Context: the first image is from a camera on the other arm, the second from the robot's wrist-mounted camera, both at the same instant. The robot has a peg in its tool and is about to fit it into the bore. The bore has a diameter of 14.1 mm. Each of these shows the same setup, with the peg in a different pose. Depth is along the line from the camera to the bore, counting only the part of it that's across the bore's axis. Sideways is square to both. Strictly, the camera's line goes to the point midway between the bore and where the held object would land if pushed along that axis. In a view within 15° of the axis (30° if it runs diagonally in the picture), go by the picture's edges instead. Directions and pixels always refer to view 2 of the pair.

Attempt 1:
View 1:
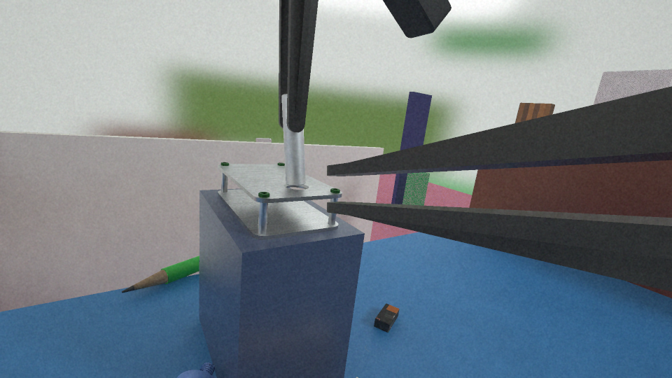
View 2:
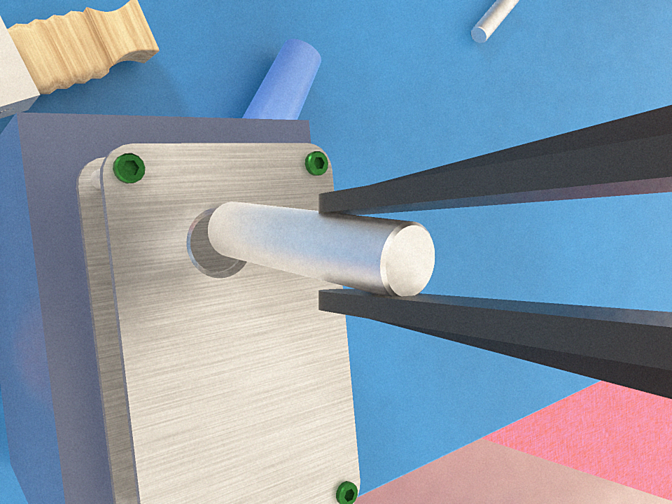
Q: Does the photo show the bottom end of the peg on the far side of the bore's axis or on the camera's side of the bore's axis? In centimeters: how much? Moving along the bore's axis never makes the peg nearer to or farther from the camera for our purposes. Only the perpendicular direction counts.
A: Far side, 0.2 cm

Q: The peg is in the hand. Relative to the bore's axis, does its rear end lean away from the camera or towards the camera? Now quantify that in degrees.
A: Away, 4 degrees

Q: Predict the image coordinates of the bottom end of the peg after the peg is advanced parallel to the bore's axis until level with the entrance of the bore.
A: (227, 229)

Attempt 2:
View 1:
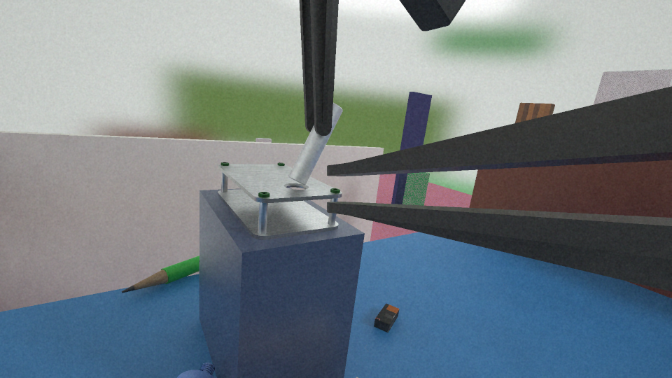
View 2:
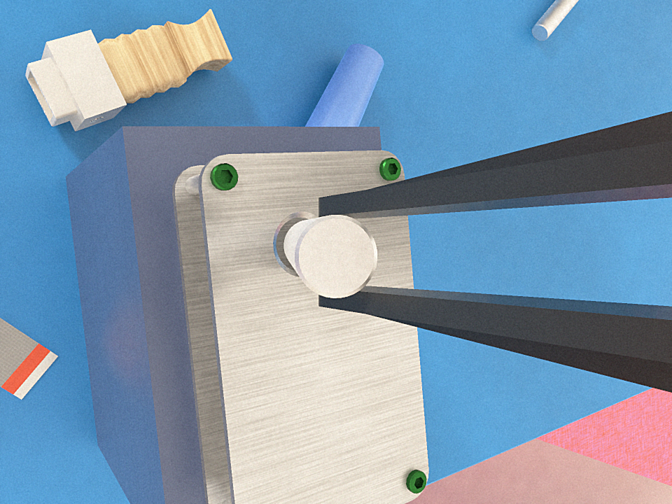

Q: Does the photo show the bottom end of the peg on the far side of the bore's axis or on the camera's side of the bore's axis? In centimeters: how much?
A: 0.0 cm

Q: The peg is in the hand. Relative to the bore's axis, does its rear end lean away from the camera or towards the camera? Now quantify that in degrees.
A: Towards, 24 degrees

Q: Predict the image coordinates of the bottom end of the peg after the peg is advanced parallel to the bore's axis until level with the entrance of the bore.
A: (302, 245)

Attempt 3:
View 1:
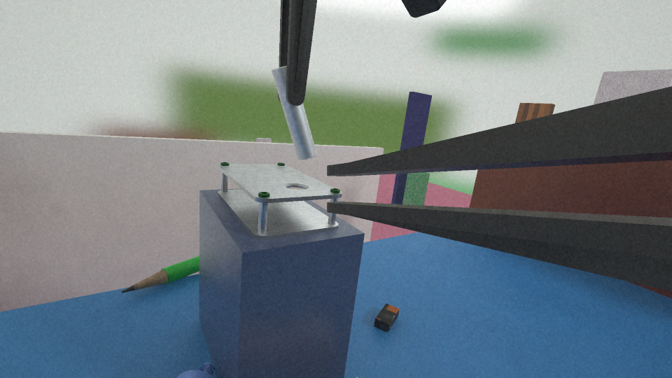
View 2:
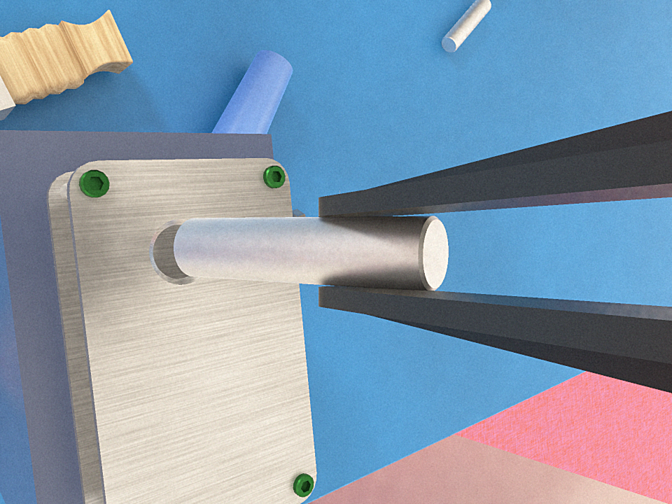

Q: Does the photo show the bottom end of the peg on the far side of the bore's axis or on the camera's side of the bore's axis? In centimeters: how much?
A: Camera's side, 0.6 cm

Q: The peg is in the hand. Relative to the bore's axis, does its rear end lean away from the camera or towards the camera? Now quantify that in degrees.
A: Away, 22 degrees

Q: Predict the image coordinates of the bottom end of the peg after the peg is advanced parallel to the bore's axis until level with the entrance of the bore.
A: (159, 247)

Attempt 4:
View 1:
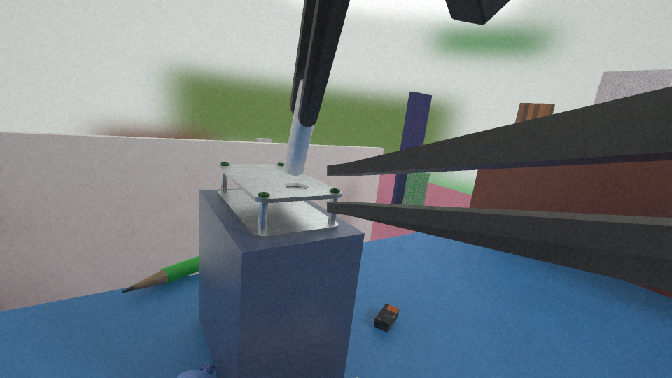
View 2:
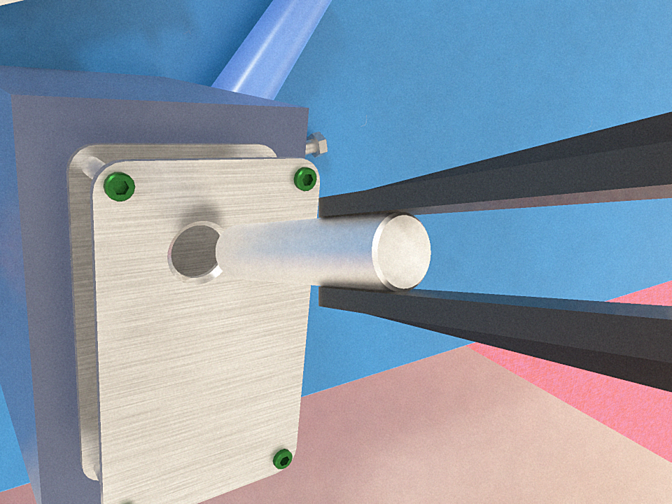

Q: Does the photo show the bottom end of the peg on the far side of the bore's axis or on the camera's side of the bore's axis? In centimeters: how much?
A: Far side, 0.2 cm

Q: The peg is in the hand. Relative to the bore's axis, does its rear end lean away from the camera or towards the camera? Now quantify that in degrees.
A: Towards, 10 degrees

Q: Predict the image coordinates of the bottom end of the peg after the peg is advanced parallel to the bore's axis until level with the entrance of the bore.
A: (218, 238)

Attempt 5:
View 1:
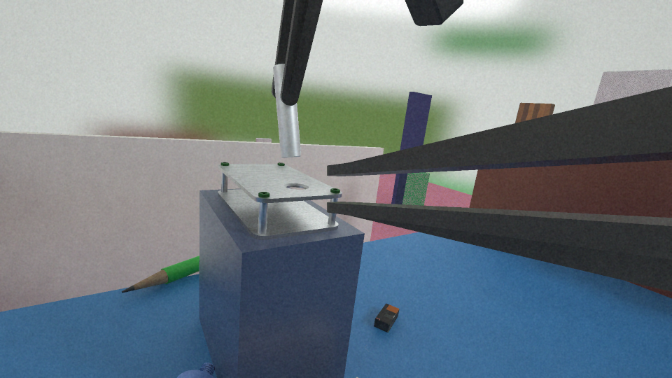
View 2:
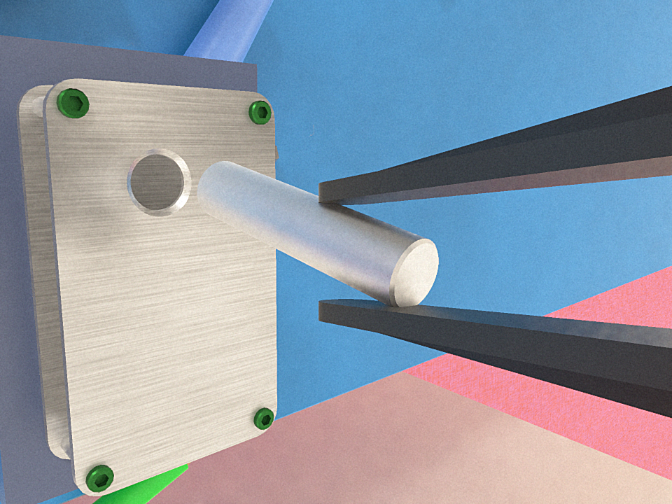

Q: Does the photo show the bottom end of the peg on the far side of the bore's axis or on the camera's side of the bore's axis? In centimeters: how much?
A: Far side, 0.5 cm

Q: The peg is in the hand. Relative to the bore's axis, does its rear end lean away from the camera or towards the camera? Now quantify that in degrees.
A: Away, 7 degrees

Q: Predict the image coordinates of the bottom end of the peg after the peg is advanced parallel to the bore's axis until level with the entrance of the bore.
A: (180, 182)
